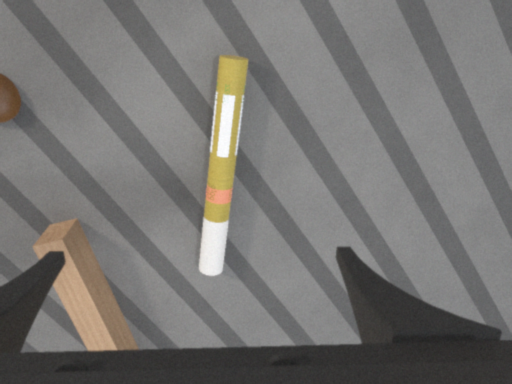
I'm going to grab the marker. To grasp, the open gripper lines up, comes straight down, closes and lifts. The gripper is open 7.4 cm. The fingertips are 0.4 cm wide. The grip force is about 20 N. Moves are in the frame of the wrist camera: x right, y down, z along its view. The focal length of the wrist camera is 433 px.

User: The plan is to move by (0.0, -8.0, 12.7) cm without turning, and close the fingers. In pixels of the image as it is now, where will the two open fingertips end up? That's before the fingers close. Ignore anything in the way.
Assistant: (165, 80) and (295, 80)

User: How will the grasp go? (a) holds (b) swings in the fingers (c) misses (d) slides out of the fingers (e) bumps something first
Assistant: a
